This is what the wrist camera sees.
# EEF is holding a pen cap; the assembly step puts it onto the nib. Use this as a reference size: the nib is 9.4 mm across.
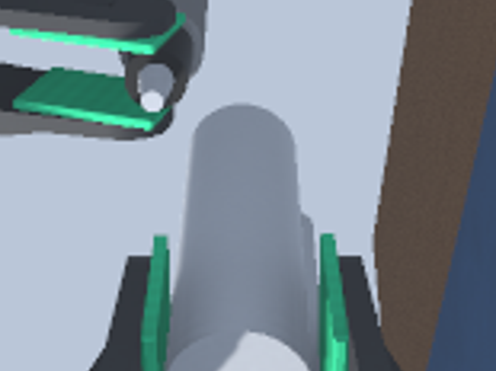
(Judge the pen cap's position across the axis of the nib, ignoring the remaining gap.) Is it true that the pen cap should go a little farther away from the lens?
No
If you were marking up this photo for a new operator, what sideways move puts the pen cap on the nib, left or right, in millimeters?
Left, 12 mm
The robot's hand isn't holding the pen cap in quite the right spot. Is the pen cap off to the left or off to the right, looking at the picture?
It's off to the right.
